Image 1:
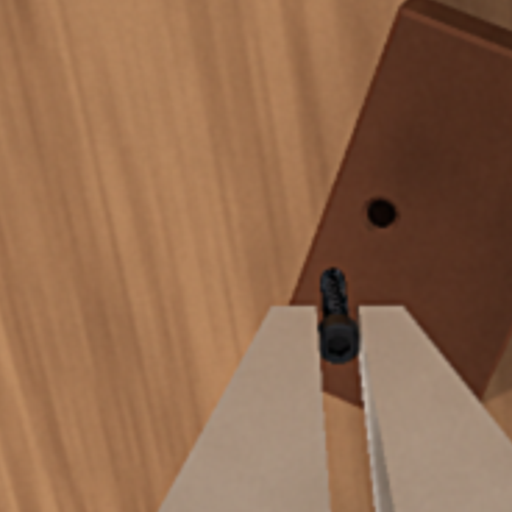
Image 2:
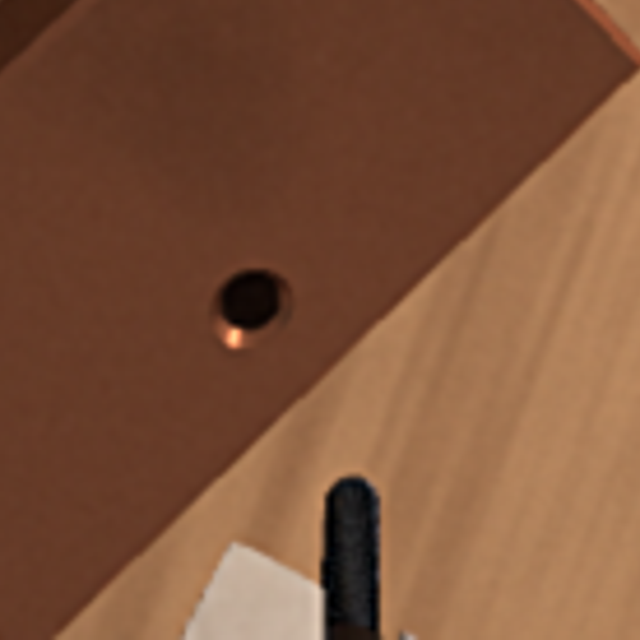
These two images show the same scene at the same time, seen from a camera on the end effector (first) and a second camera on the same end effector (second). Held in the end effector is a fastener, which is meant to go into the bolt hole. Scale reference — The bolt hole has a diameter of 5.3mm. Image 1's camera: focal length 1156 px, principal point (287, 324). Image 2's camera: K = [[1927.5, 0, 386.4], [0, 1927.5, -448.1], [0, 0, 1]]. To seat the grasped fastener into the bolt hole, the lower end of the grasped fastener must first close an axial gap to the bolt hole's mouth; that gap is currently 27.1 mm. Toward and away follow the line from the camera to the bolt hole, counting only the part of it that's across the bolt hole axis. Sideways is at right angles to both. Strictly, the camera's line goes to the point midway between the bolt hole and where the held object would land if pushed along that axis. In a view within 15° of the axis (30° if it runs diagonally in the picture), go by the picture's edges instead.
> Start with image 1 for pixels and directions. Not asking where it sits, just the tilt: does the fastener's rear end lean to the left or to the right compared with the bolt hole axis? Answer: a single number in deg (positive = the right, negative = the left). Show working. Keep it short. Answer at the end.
Leading end at (332, 278)
20 mm back along its center line: (337, 333)
If it were straight, that would be at (301, 330)
The difference has a component of 32.6 px to the right
At about 7.13 px/mm, that's 32.6 / 7.13 = 4.6 mm
Its rear end leans asin(4.6 / 20) = 13° that way, so its leading end points to the left
Answer: +13

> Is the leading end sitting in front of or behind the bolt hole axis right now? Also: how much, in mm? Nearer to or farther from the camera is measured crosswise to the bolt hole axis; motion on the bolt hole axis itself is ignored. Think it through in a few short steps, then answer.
Image 1: leading end at (332, 278), bolt hole at (380, 215)
Image 2: leading end at (352, 501), bolt hole at (252, 307)
Let g be the gap along the axis, d the offset away from image 1's camera, and s the offset to the right in image 1
s ≈ -1.4 mm
In image 1 it looks 12.2 mm out along the axis: 0.36 g + 0.93 d + 0.01 s = 12.2
In image 2 it looks 14.3 mm out along the axis: 0.51 g - 0.27 d - 0.82 s = 14.3
Solving: g = 27.2 mm, d = 2.6 mm
Answer: behind, 2.6 mm
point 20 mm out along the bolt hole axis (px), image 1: (357, 254)
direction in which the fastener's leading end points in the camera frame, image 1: [0.00, -0.42, 0.91]
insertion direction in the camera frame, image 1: [0.25, -0.40, 0.88]
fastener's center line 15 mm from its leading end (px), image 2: (348, 624)
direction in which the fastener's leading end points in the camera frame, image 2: [0.00, -0.01, 1.00]
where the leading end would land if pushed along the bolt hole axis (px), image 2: (286, 302)
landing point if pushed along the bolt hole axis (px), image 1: (366, 222)

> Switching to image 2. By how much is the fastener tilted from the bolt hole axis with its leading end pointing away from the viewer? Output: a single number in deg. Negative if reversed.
+11
